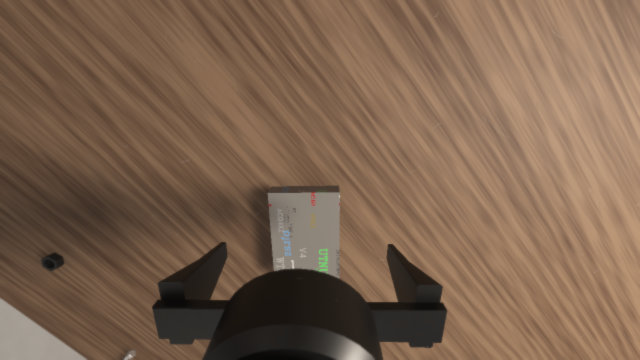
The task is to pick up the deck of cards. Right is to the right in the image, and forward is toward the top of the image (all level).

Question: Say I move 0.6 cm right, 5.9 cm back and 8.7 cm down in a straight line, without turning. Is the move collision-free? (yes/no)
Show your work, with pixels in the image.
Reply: Path of the gripper's tip: (306, 250) to (318, 253)
Height above the table: 9.5 cm to 0.8 cm
Nothing is in the way.
Answer: yes
